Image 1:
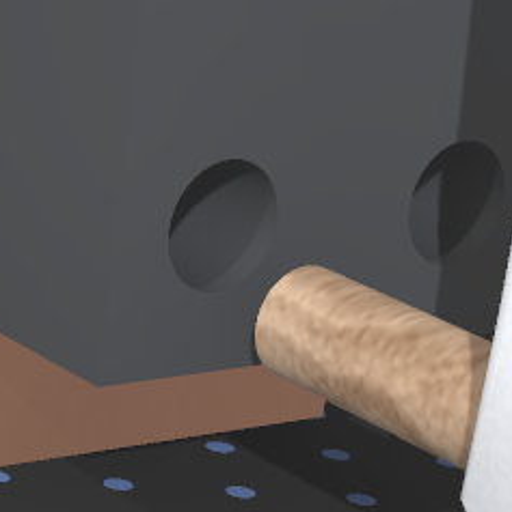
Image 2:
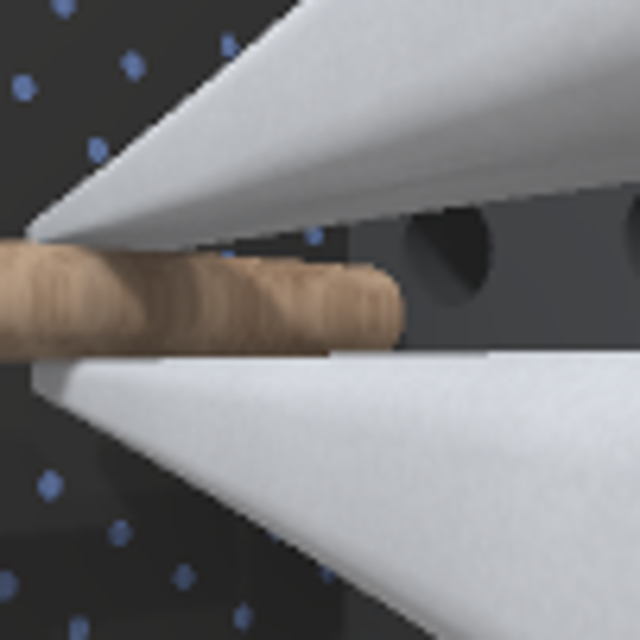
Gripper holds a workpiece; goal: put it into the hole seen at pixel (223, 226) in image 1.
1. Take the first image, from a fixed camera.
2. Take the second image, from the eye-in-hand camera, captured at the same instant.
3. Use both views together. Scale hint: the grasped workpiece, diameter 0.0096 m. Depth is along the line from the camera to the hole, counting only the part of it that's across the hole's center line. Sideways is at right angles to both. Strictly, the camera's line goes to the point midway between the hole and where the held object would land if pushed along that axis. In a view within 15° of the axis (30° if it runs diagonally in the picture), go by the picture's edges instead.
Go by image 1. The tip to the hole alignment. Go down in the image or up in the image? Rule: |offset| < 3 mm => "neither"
up

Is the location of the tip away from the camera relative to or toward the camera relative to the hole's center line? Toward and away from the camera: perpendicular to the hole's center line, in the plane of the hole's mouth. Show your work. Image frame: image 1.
Image 1: tip at (300, 321), hole at (223, 226)
Image 2: tip at (365, 315), hole at (446, 251)
Let g be the gap along the axis, d the offset away from image 1's camera, and s the offset downward in image 1
s ≈ 4.4 mm
In image 1 it looks 8.8 mm out along the axis: 0.69 g + 0.73 d - 0.01 s = 8.8
In image 2 it looks 7.1 mm across the axis (down is positive): 0.96 d - 0.27 s = 7.1
Solving: g = 3.7 mm, d = 8.6 mm
So: away

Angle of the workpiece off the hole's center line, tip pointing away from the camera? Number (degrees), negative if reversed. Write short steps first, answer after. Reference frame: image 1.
If it were straight, the workpiece would be seen about 46° from end-on
It's seen about 46° from end-on
Its rear end leans 46 - 46 = 0°
So: 0
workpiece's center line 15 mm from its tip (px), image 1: (428, 382)
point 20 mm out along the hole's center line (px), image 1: (392, 302)
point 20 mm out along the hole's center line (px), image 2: (318, 238)
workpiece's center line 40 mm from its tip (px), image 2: (62, 302)
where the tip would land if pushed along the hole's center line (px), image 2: (388, 316)
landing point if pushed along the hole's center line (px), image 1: (270, 307)
